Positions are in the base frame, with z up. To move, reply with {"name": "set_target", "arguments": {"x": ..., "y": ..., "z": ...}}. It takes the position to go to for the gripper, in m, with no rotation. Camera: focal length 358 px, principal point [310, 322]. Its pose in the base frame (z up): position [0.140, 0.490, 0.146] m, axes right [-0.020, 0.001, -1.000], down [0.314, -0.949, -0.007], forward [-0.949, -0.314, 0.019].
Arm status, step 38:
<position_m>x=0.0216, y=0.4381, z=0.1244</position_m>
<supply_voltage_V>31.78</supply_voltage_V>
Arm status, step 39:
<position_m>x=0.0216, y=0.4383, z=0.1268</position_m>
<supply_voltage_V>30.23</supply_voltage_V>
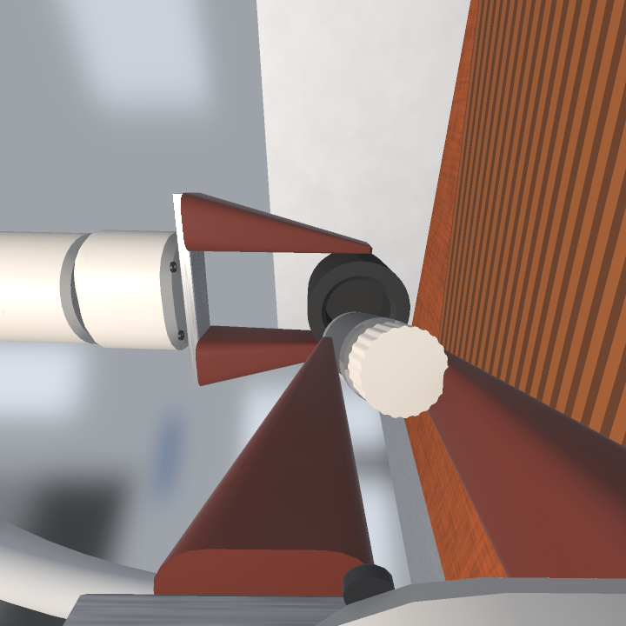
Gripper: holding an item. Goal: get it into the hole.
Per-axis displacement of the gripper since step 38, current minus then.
x=0.0000, y=0.0002, z=0.0024
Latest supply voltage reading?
30.23 V
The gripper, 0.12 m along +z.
{"name": "set_target", "arguments": {"x": 0.0216, "y": 0.4383, "z": 0.2468}}
